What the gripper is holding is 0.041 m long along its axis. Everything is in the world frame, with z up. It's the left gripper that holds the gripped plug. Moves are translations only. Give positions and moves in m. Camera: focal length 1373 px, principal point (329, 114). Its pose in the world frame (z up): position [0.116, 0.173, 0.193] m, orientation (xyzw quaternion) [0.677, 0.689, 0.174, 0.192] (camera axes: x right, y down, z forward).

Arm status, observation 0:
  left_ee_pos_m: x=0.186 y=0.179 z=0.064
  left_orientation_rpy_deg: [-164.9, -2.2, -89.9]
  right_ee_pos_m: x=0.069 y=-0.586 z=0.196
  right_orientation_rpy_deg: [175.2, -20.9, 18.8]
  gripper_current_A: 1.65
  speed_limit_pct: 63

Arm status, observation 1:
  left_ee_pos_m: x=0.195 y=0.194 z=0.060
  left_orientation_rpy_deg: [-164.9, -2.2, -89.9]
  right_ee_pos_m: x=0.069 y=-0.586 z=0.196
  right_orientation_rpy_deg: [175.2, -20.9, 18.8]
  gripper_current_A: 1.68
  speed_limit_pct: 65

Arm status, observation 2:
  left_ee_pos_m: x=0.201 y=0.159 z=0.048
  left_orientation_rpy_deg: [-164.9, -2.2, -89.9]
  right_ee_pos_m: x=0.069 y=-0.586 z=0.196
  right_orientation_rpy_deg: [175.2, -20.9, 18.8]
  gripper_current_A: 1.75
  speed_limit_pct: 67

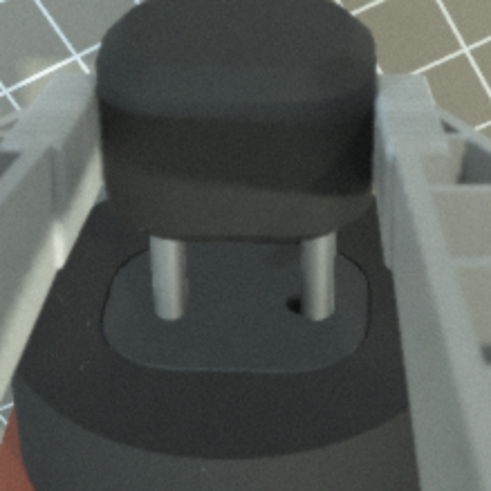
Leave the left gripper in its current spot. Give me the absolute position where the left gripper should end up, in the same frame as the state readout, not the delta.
x=0.201 y=0.159 z=0.048
